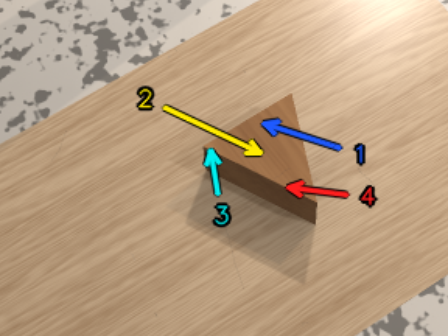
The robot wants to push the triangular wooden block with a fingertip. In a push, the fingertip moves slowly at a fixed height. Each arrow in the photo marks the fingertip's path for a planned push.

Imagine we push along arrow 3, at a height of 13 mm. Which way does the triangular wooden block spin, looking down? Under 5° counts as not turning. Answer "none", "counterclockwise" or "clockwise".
clockwise
